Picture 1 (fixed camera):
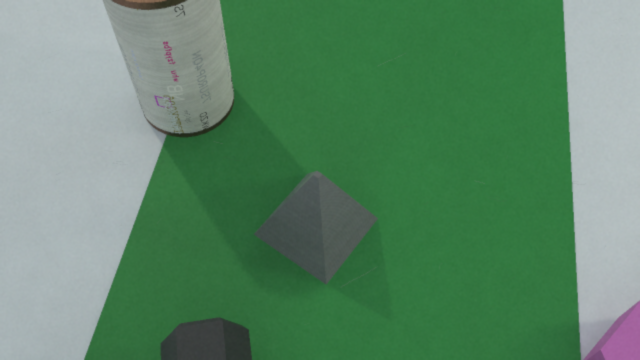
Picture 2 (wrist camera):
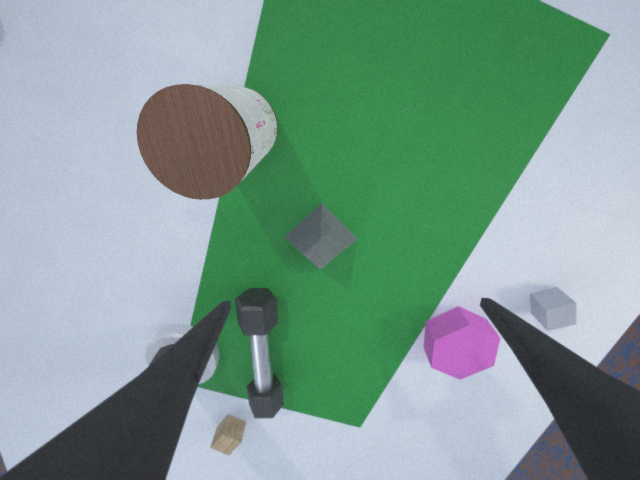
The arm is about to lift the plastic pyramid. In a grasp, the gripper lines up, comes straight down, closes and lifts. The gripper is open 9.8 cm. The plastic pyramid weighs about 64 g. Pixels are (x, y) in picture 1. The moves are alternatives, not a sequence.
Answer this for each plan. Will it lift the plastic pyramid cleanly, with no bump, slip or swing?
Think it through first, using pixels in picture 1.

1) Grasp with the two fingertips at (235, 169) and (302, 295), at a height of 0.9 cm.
Way in: clear.
The fingers overlap it by 0.7 cm from their tips.
They meet a corner or a slope.
That's too steep for friction to hold.
Answer: No.

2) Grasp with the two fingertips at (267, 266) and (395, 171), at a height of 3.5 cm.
Way in: clear.
The fingers overlap it by 0.3 cm from their tips.
They meet a corner or a slope.
That's too steep for friction to hold.
Answer: No.
